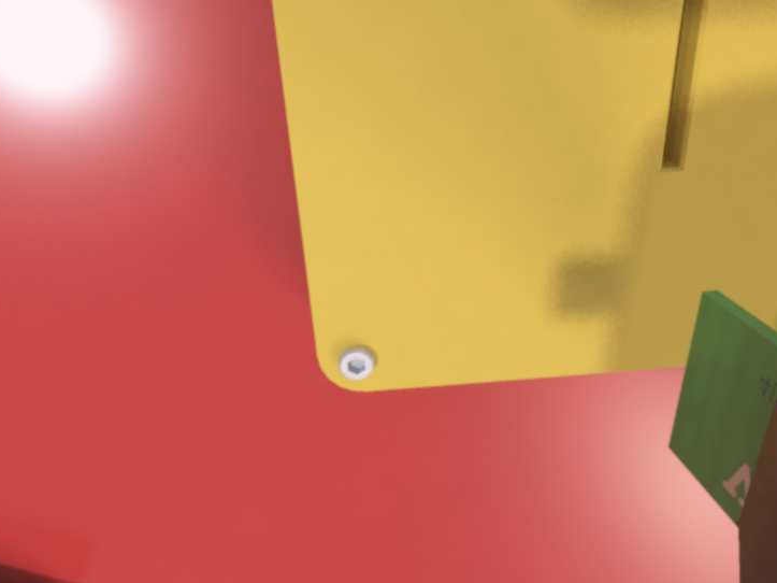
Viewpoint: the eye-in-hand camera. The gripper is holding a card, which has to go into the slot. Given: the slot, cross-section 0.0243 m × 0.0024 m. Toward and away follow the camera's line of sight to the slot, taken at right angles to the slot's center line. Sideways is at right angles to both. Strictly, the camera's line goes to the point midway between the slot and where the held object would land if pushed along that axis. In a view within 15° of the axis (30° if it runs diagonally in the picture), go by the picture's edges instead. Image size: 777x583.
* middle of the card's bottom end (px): [690, 372]
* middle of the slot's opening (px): [685, 69]
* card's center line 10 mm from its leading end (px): [737, 416]
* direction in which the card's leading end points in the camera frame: [-0.21, -0.46, 0.86]
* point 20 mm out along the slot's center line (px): [774, 100]
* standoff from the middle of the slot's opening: 12.0 mm
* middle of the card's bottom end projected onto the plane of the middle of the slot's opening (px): [655, 328]
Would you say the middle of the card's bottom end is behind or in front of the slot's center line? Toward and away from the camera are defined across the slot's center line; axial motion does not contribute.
behind
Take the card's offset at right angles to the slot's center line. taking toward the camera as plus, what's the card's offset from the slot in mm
-23.5 mm
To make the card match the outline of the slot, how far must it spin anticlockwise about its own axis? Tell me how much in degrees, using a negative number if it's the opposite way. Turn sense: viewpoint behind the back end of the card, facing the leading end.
2
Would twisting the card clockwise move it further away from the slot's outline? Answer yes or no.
Yes
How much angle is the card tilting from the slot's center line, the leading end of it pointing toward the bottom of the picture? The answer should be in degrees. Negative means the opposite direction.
5
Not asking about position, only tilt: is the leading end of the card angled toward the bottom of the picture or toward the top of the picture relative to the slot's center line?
down
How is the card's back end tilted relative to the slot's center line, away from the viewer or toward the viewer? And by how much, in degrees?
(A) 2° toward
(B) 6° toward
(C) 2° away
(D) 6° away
D
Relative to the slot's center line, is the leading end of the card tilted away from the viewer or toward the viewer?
toward
